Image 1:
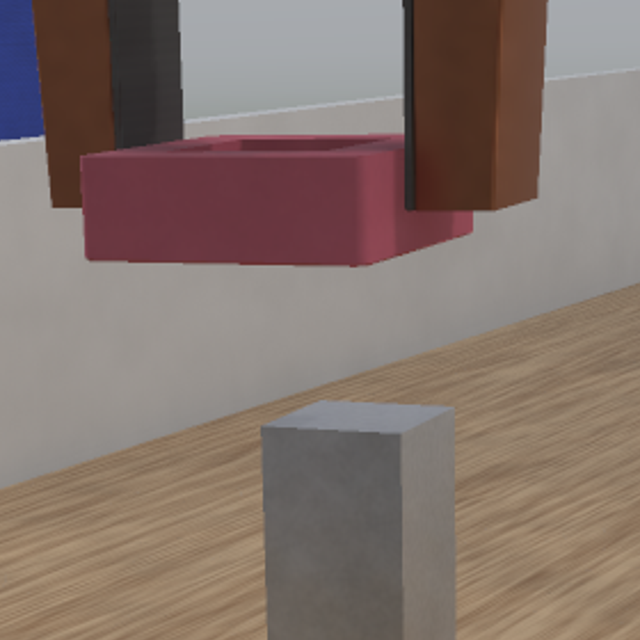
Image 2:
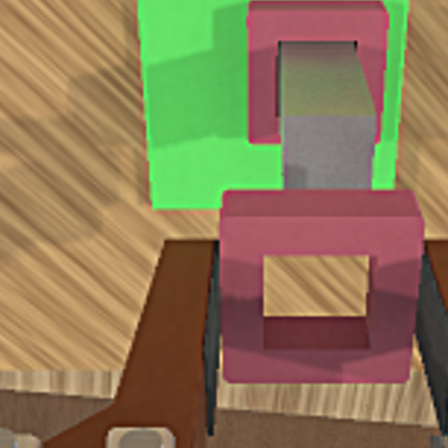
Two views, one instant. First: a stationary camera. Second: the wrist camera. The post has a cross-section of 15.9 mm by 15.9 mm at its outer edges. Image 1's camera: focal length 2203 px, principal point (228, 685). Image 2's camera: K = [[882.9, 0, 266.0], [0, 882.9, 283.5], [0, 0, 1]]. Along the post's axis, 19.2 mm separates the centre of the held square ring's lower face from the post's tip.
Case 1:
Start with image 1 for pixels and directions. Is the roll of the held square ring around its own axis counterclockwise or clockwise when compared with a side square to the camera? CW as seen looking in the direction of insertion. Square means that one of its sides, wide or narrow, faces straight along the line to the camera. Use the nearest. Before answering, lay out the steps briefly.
Across its leading end, its midline runs from (151, 244) to (425, 249)
Square to the camera, that would run from (134, 251) to (434, 241)
So it's rolled about 25° clockwise
Answer: clockwise
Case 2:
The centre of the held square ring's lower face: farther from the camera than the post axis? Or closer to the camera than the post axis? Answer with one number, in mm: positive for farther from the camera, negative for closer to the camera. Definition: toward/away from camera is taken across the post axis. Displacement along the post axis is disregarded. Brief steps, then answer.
Image 1: leading end at (284, 246), post at (359, 416)
Image 2: leading end at (315, 272), post at (328, 158)
Let g be the gap along the axis, d the offset away from image 1's camera, and s the offset to the right in image 1
s ≈ -7.4 mm
In image 1 it looks 17.1 mm out along the axis: 0.98 g + 0.18 d = 17.1
In image 2 it looks 17.9 mm out along the axis: 0.39 g - 0.9 d - 0.21 s = 17.9
Solving: g = 19.3 mm, d = -9.8 mm
Answer: -9.8
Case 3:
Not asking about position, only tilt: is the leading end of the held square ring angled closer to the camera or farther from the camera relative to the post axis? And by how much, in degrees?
0°
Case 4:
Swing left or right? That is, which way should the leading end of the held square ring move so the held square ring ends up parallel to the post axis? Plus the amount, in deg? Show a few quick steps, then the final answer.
Leading end at (284, 246)
10 mm back along its center line: (281, 144)
If it were straight, that would be at (281, 144)
The difference has a component of 0.0 px right
At about 10.08 px/mm, that's 0.0 / 10.08 = 0.0 mm
Its rear end leans asin(0.0 / 10) = 0° that way
Answer: 0°
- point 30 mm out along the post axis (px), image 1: (354, 128)
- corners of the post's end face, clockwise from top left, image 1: (260, 426), (320, 400), (454, 406), (401, 433)
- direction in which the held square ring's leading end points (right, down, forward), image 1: [0.03, 0.95, 0.30]
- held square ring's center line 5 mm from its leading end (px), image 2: (317, 288)
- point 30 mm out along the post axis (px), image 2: (341, 237)
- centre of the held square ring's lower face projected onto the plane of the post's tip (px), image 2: (310, 220)
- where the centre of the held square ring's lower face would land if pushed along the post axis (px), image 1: (289, 435)
